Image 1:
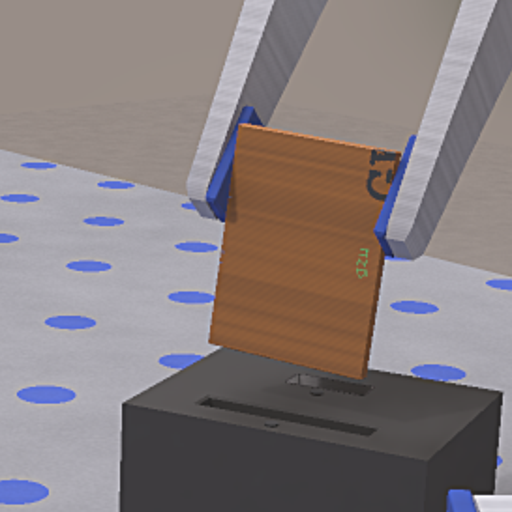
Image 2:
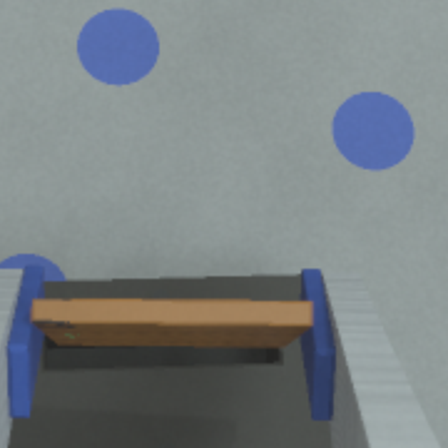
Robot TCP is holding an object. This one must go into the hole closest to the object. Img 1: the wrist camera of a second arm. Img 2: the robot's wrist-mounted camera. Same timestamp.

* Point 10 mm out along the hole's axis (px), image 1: (290, 347)
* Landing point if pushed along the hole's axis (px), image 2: (168, 348)
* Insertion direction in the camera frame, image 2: [-0.06, 0.31, 0.95]

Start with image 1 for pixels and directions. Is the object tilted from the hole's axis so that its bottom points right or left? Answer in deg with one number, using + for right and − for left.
-5

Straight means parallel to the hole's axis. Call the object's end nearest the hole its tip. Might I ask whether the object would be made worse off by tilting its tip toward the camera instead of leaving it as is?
Yes

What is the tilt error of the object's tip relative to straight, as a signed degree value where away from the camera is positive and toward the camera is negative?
-5°
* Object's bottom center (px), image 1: (285, 360)
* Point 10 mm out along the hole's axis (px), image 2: (166, 329)
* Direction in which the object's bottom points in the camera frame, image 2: [-0.01, 0.21, 0.98]
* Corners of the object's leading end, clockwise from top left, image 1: (207, 343), (214, 342), (366, 378), (360, 380)
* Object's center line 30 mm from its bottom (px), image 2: (172, 313)
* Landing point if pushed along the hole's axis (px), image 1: (282, 413)
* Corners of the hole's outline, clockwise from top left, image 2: (43, 329), (278, 323), (280, 362), (44, 369)

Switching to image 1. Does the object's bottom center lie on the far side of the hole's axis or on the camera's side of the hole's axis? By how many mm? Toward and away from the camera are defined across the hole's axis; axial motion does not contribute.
Far side, 0.6 mm
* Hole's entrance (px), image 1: (286, 414)
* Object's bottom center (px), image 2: (171, 336)

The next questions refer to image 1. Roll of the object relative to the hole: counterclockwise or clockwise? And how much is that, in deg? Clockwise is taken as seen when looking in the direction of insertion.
Clockwise, 3 deg
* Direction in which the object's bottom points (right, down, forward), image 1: [-0.14, 0.97, 0.18]
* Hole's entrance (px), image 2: (162, 345)
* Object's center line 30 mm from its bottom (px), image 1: (316, 151)

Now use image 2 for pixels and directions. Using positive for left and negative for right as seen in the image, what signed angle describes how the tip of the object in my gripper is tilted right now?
-3°

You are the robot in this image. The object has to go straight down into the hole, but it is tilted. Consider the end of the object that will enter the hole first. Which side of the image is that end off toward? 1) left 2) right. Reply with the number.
2

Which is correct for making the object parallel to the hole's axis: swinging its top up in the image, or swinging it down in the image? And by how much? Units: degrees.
Up, 6 deg

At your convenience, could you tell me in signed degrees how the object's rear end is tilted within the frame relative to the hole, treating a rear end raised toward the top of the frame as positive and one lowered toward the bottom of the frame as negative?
-6°
